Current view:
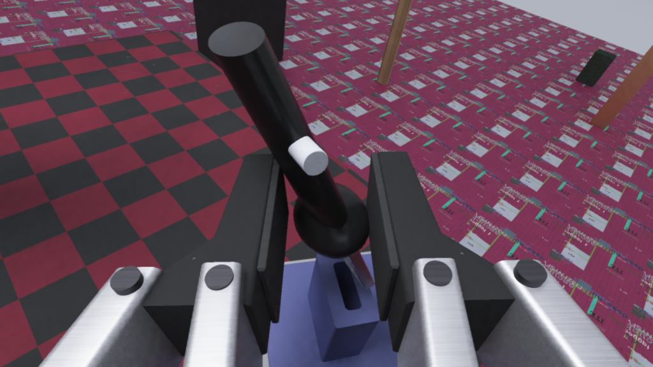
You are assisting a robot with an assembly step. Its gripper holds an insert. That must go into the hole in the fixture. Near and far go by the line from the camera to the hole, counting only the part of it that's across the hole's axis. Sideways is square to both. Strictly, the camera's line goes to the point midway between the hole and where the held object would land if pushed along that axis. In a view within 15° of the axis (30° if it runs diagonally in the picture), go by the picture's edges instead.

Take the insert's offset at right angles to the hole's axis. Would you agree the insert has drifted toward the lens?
No

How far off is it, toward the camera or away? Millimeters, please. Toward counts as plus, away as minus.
-4.3 mm

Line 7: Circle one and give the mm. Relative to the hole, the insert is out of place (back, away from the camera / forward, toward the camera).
Back, away from the camera, 4.3 mm

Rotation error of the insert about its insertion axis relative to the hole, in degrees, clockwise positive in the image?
-14.0

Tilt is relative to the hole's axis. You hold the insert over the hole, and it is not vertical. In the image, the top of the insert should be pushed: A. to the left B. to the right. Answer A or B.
B

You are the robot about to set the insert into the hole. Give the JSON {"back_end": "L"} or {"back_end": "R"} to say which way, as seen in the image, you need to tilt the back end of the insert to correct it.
{"back_end": "R"}

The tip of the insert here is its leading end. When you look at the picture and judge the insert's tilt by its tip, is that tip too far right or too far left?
The tip is too far right.

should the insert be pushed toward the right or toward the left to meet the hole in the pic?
toward the left

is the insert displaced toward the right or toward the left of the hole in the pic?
toward the right

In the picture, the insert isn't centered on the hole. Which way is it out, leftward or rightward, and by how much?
Rightward, 2.0 mm

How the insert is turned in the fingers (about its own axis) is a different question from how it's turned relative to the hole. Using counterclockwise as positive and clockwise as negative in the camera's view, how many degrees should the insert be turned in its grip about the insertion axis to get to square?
-26.9°

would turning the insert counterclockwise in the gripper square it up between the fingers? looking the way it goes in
no

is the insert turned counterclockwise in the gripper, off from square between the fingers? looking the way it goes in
yes
